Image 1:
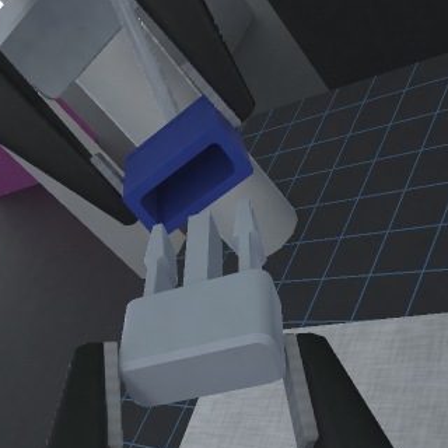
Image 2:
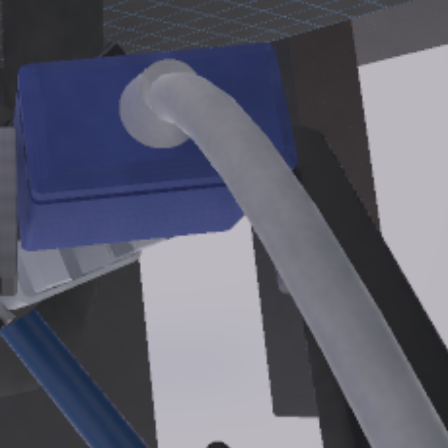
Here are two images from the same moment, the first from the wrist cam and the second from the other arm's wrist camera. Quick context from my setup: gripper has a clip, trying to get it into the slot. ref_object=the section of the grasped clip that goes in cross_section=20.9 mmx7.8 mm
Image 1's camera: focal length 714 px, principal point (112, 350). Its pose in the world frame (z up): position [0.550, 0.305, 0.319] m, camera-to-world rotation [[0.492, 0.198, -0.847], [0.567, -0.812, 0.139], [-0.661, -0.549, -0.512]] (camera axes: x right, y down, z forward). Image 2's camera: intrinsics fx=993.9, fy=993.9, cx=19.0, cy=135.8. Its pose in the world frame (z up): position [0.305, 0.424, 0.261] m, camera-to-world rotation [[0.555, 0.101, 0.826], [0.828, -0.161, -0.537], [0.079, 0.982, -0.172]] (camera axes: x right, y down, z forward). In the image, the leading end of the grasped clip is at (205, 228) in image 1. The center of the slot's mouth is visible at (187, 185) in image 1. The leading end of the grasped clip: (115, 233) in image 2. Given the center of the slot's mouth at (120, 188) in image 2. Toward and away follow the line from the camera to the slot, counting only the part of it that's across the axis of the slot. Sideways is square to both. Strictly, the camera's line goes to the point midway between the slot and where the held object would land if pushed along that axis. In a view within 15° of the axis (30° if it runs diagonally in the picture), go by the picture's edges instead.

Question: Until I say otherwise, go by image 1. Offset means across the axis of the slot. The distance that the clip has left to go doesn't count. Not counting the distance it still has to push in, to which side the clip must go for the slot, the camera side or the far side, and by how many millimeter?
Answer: To the far side, 1.3 mm.
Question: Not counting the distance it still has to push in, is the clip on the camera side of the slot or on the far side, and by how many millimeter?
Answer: On the camera side, 1.3 mm.
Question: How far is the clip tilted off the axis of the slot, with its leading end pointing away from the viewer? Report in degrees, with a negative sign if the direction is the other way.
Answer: -10
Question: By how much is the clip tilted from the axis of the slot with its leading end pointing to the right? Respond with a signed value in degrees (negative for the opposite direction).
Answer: 7
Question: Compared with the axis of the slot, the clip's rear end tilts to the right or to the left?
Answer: left
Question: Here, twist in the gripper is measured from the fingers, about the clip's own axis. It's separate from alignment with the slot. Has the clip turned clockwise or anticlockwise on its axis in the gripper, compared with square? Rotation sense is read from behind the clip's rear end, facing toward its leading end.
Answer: anticlockwise
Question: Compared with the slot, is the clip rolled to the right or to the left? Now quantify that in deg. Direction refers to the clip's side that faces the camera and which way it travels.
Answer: right, 17 degrees
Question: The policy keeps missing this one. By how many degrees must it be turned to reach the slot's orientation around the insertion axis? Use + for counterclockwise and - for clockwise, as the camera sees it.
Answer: 17°
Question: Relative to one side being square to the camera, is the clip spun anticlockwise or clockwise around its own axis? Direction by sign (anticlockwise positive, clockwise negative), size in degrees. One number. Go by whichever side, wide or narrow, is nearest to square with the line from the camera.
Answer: 21
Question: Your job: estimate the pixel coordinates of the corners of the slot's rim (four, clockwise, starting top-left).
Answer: (137, 200), (215, 140), (238, 170), (160, 227)
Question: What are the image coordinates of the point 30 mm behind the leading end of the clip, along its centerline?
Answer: (200, 337)
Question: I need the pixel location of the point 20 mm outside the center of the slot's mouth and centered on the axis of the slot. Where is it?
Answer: (192, 222)
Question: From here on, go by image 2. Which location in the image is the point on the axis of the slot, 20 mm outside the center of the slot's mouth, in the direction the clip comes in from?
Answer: (102, 225)
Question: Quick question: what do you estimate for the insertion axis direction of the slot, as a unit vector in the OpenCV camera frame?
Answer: [0.04, -0.32, -0.95]
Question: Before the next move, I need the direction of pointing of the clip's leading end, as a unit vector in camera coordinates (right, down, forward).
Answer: [0.23, -0.24, -0.94]
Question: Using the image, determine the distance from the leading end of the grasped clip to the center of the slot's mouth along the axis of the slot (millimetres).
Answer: 26.9 mm
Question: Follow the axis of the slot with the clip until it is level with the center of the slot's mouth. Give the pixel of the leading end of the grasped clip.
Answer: (142, 186)
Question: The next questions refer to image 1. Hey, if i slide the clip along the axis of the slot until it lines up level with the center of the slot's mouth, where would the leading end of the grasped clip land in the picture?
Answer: (197, 177)
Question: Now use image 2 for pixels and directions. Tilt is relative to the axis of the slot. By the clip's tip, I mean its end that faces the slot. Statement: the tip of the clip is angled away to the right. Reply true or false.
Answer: true
